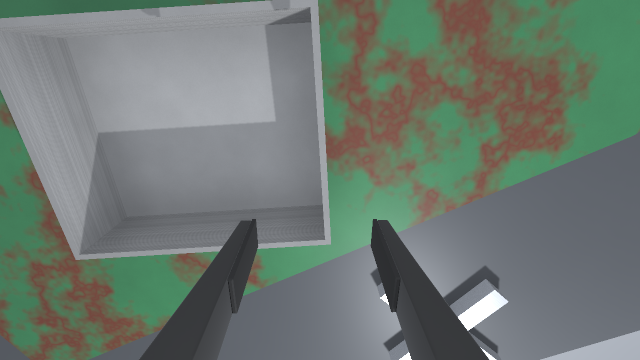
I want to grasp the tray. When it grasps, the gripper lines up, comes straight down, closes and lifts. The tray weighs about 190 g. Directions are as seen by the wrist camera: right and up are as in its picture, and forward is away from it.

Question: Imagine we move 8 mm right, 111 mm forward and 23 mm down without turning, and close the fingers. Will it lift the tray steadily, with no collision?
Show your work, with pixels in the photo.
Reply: Open fingertips: [296, 236] and [357, 236]
Their height above the table: 20 mm
Way in: clear.
Between the pads: nothing. They close 8 mm to the side of it.
Answer: No
